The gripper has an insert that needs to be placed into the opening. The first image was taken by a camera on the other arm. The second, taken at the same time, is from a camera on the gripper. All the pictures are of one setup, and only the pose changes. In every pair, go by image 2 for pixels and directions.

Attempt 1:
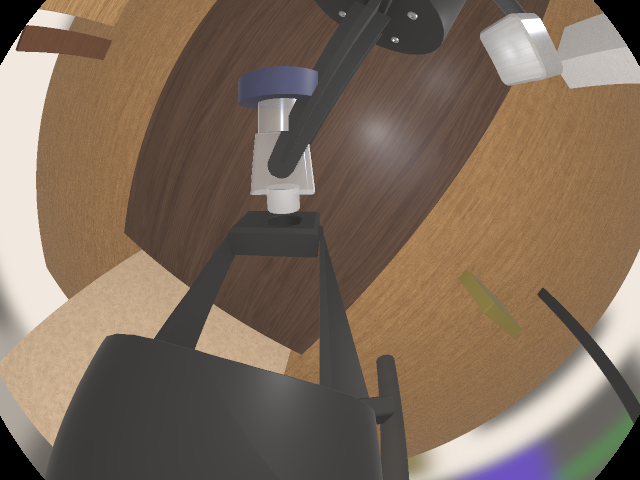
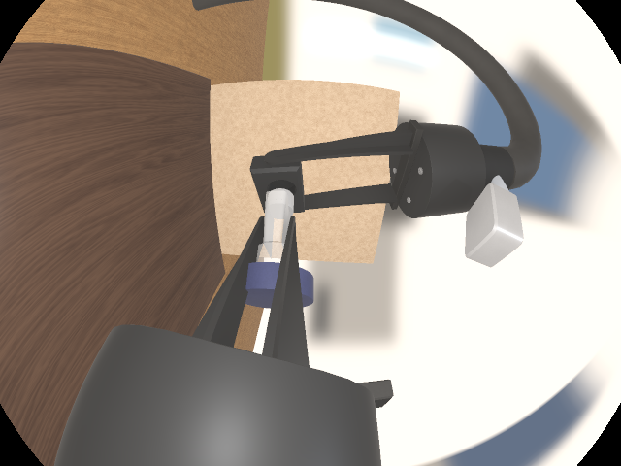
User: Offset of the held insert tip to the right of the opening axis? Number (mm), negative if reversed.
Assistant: 0.0
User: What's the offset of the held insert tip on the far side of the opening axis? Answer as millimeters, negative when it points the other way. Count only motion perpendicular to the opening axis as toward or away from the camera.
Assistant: 0.0
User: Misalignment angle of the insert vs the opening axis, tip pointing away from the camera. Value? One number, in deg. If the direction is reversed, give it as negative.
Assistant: 0.0
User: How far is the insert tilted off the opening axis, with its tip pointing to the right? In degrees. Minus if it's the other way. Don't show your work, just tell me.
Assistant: 0.0
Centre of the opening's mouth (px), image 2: (281, 189)
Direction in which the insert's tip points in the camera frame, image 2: [0.00, -0.86, 0.52]

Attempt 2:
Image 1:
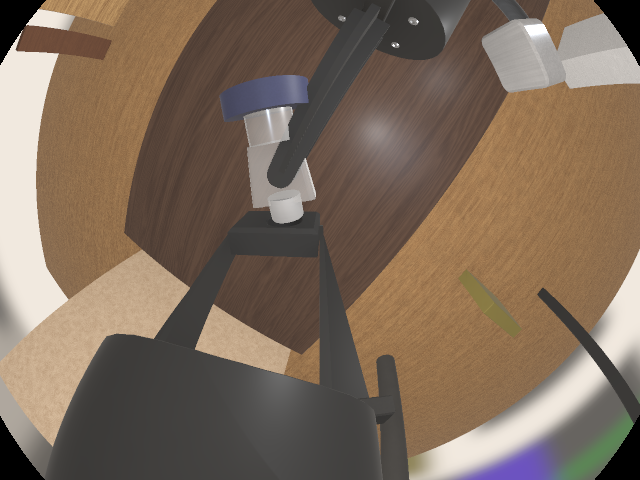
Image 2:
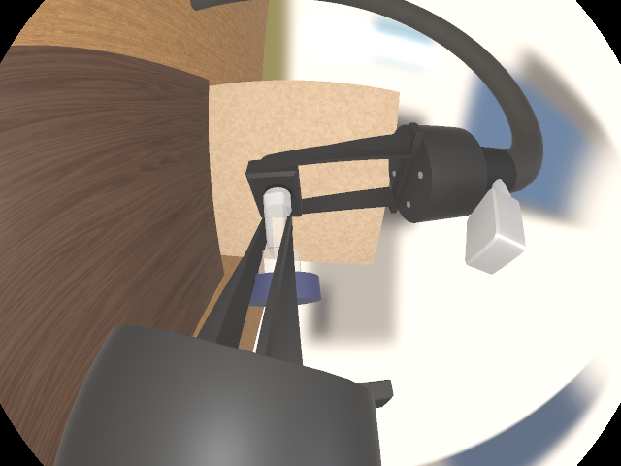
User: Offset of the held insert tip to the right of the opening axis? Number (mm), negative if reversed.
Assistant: -0.8
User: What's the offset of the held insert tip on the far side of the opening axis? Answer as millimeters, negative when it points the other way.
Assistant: -2.2
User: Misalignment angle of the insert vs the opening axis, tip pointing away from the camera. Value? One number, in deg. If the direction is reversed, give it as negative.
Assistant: -6.8
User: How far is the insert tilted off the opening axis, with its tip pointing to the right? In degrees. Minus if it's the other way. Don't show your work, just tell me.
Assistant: -7.0
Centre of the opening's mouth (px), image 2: (278, 194)
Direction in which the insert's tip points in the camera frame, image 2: [-0.10, -0.92, 0.39]

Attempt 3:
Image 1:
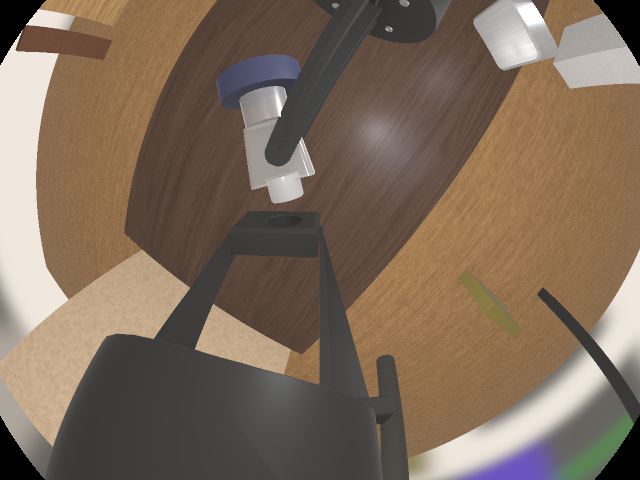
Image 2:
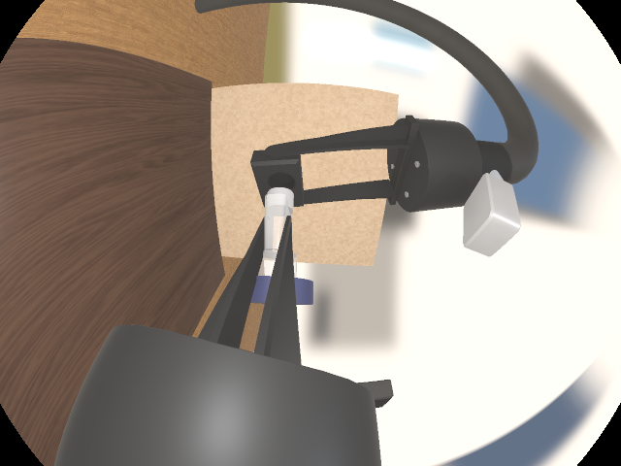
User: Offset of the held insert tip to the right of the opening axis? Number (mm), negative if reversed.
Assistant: 0.3
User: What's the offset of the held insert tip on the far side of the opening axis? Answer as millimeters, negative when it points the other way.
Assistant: -2.9
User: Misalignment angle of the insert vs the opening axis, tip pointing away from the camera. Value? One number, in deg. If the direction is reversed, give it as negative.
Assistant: -12.7
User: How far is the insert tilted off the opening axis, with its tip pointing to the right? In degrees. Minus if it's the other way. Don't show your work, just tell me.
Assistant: -2.3
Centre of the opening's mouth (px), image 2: (281, 183)
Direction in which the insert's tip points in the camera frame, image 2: [0.00, -0.94, 0.33]

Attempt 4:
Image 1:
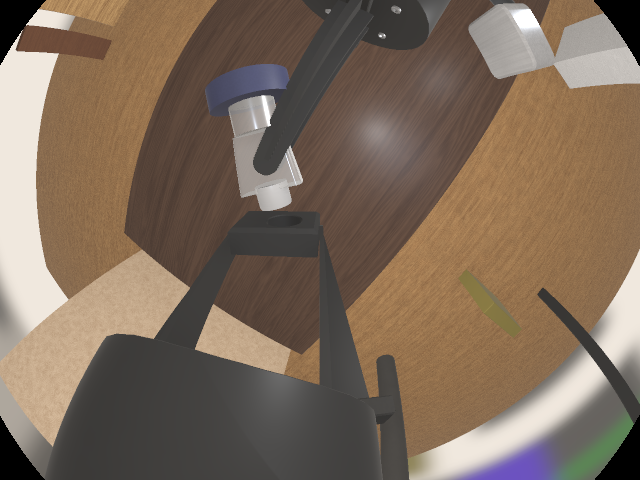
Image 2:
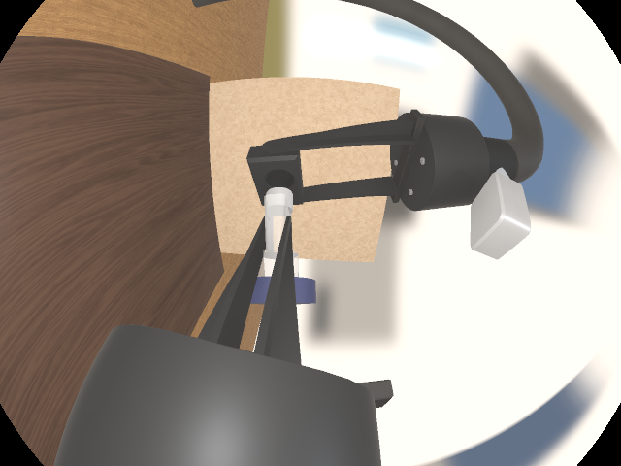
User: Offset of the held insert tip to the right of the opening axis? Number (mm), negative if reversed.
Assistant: 1.0
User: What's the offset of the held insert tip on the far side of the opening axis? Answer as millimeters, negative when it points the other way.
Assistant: 4.1
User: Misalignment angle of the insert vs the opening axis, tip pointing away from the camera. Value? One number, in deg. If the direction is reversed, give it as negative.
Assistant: -11.2
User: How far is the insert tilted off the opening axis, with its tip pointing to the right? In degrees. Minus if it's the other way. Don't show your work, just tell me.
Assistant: -4.1
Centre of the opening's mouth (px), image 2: (279, 180)
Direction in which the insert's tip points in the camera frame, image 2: [-0.03, -0.94, 0.33]

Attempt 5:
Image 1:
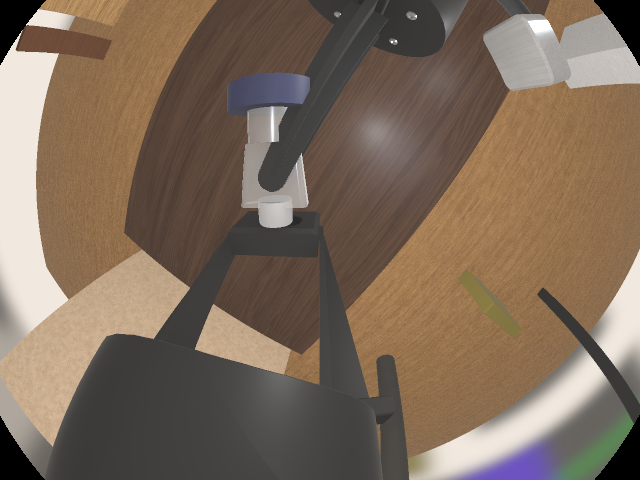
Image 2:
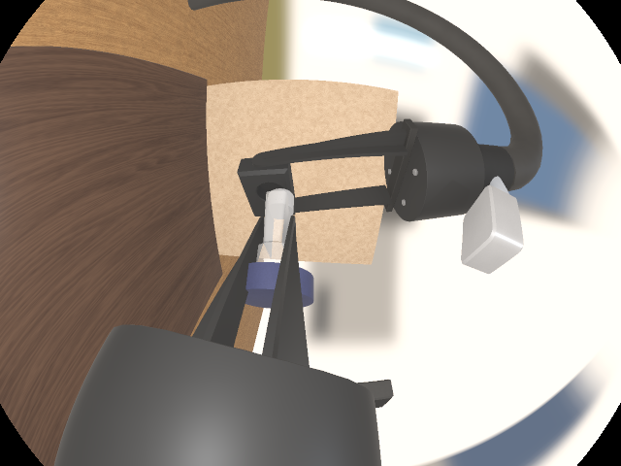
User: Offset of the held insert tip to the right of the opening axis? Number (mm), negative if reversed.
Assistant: 7.8
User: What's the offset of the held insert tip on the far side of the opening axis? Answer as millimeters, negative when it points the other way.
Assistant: 1.3
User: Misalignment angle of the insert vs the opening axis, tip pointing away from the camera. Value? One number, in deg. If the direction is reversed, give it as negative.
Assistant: 0.0
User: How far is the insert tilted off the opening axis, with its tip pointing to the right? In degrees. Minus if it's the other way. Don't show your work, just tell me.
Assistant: 0.0
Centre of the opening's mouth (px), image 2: (270, 192)
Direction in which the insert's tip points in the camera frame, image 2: [0.00, -0.86, 0.52]
